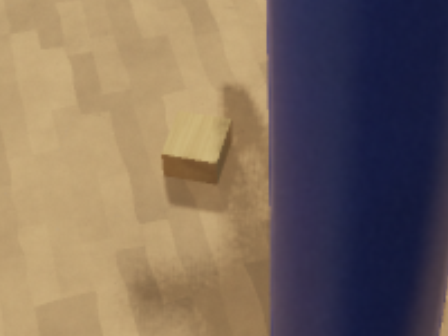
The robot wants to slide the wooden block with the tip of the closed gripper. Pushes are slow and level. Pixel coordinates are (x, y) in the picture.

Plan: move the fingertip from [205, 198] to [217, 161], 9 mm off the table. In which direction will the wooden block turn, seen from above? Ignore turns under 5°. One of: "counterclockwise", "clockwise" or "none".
counterclockwise

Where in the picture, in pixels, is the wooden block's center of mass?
[197, 147]

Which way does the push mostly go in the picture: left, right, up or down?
up
